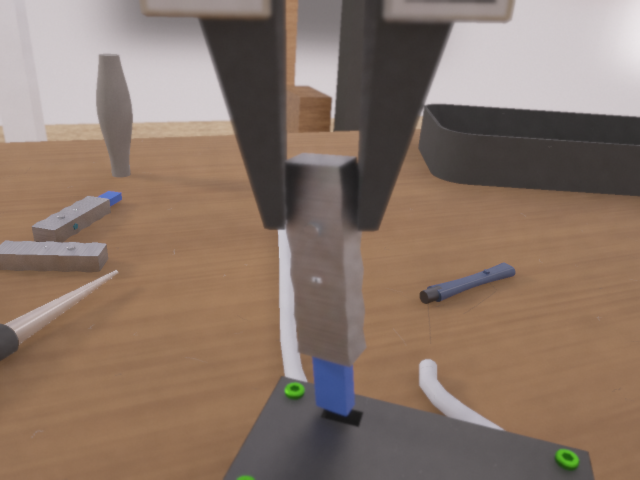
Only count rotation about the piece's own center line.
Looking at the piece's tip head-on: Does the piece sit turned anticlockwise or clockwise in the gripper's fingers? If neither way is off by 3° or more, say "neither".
anticlockwise
